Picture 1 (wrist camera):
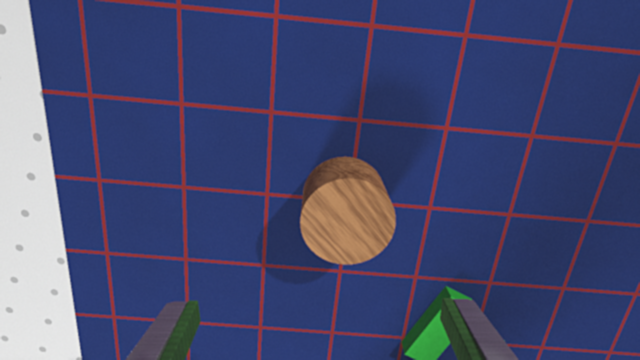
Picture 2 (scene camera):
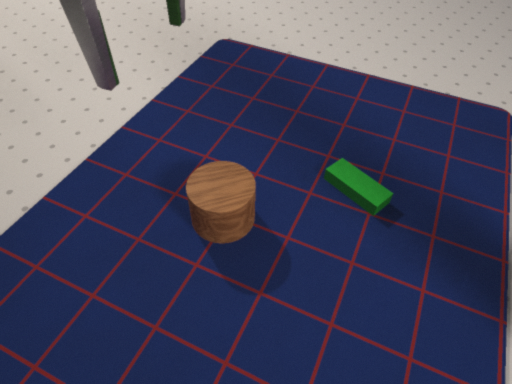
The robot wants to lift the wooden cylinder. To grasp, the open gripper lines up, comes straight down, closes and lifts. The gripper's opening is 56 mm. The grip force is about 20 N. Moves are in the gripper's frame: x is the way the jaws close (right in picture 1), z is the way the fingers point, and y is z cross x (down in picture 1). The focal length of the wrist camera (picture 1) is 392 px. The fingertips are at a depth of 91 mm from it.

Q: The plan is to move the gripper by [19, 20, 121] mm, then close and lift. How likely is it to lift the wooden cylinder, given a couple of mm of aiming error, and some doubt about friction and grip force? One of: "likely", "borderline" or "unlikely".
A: borderline

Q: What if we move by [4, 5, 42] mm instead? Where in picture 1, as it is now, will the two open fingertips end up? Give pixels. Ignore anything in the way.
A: [249, 241] and [415, 239]
